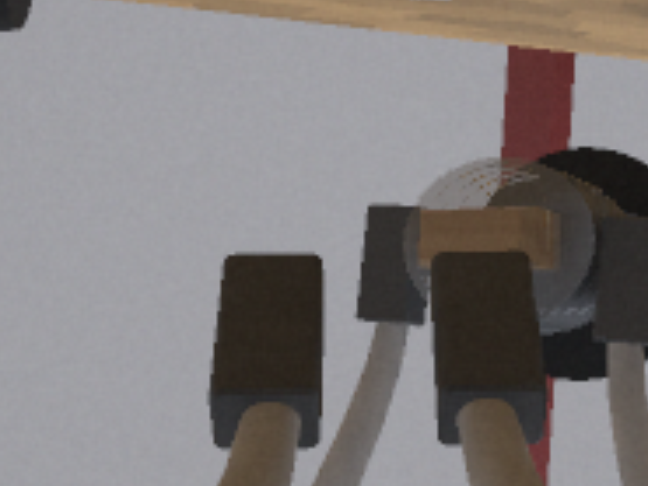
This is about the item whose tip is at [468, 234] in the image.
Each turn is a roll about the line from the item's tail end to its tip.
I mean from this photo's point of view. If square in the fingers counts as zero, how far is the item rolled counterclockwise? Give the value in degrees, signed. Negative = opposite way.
4

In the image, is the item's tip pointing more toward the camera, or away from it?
Toward
